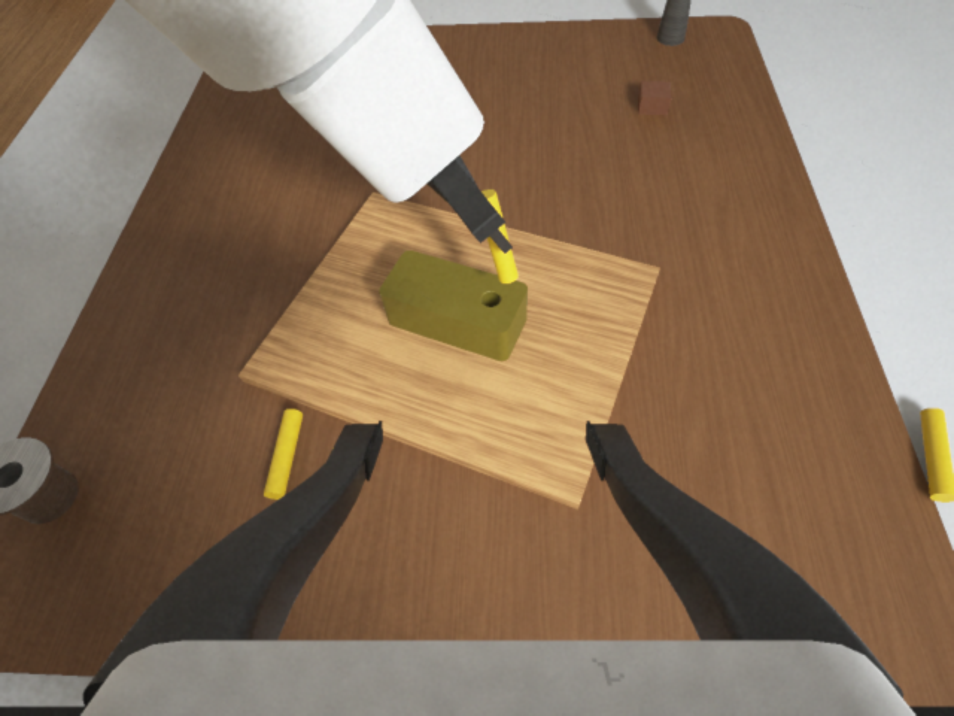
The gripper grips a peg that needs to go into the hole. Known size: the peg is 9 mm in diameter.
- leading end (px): (508, 277)
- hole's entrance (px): (490, 298)
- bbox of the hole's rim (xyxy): [481, 291, 500, 306]
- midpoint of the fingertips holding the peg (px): (494, 232)
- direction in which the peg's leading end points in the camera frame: [0.27, 0.74, 0.62]
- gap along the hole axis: 17 mm
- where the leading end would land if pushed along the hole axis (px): (509, 300)
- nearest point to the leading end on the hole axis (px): (489, 275)
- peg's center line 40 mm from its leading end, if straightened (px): (507, 211)
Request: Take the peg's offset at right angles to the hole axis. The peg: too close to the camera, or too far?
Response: Too close
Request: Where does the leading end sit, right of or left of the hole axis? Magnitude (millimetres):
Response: right, 9 mm
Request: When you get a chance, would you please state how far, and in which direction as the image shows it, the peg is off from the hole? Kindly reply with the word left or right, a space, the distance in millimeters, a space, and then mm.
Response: right 9 mm
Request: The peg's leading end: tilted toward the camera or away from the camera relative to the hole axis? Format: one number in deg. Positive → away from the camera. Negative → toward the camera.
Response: -17
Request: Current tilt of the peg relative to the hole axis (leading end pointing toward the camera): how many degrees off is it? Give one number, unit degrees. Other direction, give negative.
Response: 17
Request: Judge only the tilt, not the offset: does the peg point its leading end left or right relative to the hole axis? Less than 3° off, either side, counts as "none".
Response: right
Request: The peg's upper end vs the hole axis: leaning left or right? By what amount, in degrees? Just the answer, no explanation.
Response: left, 12°
